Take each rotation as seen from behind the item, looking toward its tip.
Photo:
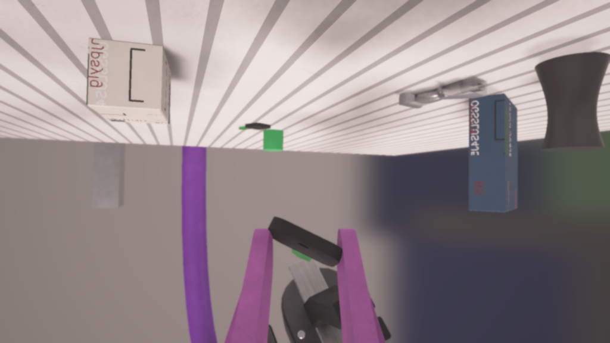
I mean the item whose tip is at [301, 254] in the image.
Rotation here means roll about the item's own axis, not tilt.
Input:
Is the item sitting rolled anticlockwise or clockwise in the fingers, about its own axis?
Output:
Clockwise
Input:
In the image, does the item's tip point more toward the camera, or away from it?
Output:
Away
